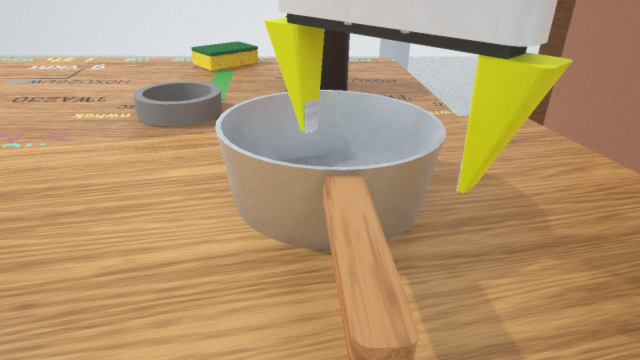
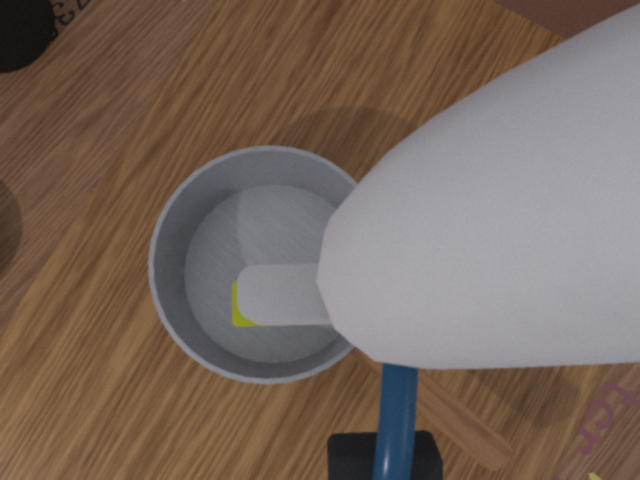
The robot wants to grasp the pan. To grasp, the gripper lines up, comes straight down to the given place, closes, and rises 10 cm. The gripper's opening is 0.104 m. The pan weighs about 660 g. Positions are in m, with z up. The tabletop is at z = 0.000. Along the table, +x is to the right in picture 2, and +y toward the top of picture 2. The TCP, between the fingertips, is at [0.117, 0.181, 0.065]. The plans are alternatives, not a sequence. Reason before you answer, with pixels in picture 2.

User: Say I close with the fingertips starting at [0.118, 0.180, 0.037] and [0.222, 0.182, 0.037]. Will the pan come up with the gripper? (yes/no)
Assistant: Open fingertips: [370, 313] and [522, 310]
Their height above the table: 0.037 m
Way in: a finger hits the pan at [372, 310].
Answer: no

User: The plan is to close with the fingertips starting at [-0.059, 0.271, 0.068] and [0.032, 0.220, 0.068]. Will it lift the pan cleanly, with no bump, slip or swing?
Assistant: Open fingertips: [105, 172] and [241, 248]
Their height above the table: 0.068 m
Way in: clear.
Between the pads: nothing. They close 0.007 m short of it.
Answer: No.
